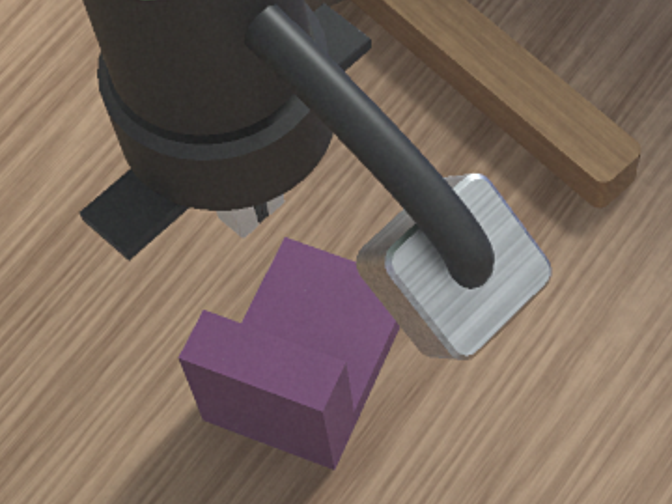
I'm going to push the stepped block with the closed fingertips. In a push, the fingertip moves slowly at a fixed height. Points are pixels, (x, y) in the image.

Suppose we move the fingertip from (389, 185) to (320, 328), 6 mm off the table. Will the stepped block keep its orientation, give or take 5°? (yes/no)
yes
